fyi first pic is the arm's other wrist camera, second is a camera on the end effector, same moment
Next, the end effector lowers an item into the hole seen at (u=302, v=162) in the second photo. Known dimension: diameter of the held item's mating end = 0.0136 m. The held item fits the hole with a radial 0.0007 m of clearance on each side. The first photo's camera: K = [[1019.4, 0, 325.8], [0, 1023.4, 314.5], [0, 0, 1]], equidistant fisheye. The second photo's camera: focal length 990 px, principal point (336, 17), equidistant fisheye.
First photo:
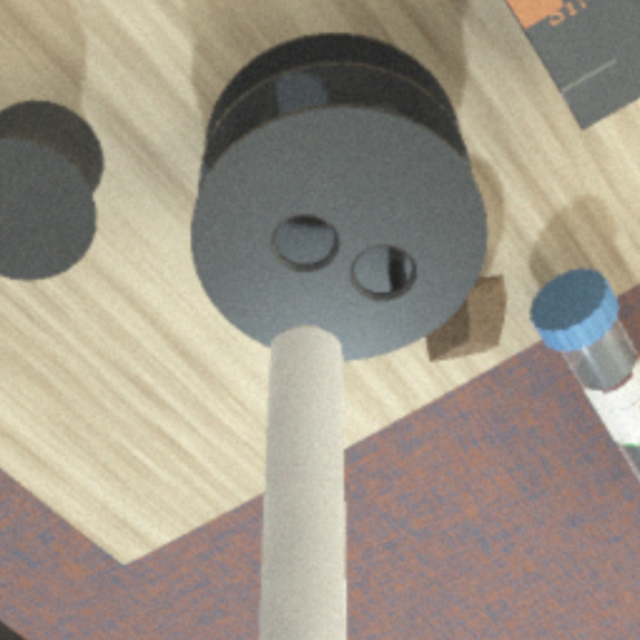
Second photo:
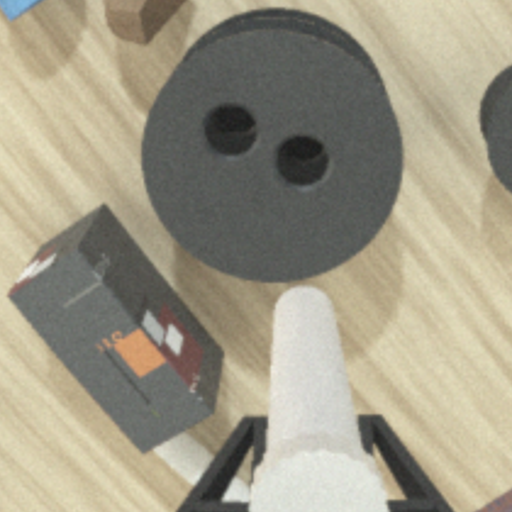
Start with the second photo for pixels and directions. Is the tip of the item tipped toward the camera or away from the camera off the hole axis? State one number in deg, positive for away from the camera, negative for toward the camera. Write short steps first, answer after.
If it were straight, the item would be seen about 25° from end-on
It's seen about 13° from end-on
Its tail end leans 25 - 13 = 12° toward the camera, so its tip points away from the camera
Answer: 12
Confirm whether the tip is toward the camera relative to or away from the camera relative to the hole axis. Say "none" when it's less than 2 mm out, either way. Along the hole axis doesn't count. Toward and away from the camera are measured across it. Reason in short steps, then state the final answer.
The second photo: tip at (304, 313), hole at (302, 162)
The first photo: tip at (305, 346), hole at (305, 243)
Let g be the gap along the axis, d the offset away from the second photo's camera, and s the offset to the right in the second photo
s ≈ 0.8 mm
In the second photo it looks 34.6 mm out along the axis: 0.28 g + 0.96 d = 34.6
In the first photo it looks 19.4 mm out along the axis: 0.53 g - 0.85 d - 0.03 s = 19.4
Solving: g = 64.4 mm, d = 17.3 mm
Answer: away
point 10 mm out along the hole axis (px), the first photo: (305, 265)
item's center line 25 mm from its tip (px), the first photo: (304, 457)
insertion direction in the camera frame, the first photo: [-0.03, -0.59, 0.81]
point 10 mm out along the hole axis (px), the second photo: (302, 172)
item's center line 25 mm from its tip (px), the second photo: (306, 342)
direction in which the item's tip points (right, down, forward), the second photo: [-0.05, 0.07, 1.00]
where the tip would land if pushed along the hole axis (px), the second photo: (304, 219)
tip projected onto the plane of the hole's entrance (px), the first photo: (303, 182)
